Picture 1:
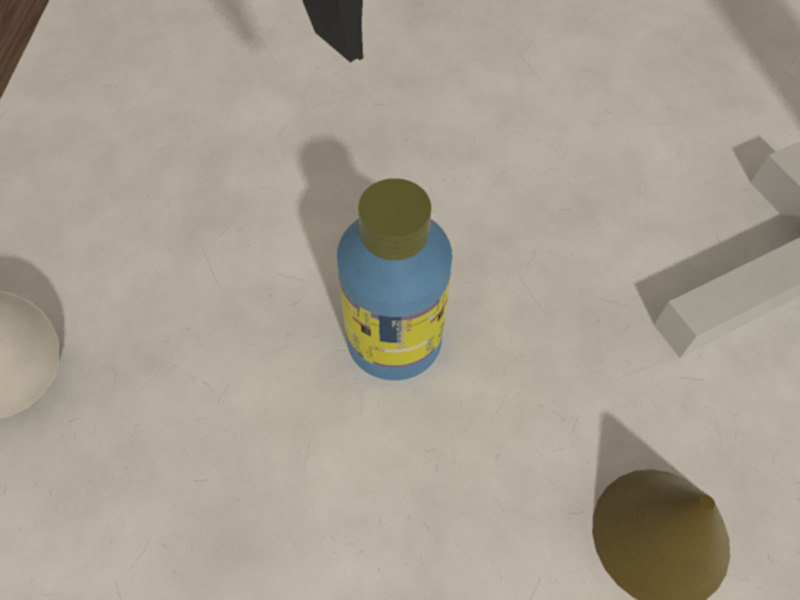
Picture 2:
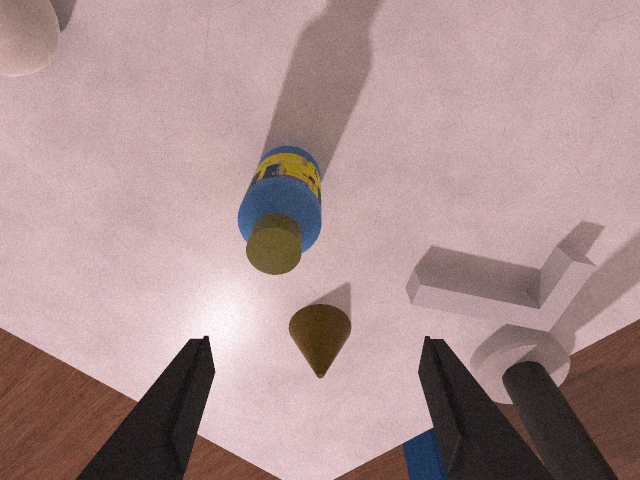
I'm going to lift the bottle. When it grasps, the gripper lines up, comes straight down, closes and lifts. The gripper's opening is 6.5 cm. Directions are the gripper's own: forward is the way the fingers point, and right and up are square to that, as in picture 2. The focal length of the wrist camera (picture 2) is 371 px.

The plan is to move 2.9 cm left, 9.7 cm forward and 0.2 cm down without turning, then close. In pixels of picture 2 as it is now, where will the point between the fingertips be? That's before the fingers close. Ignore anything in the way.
[263, 220]

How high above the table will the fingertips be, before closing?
8.7 cm

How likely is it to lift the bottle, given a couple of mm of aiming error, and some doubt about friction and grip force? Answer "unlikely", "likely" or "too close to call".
likely

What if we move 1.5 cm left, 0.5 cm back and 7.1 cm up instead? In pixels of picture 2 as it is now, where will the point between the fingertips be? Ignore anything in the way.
[243, 125]

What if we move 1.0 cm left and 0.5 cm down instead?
[286, 364]

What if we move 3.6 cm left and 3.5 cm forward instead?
[224, 286]

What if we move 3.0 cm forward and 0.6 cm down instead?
[317, 305]
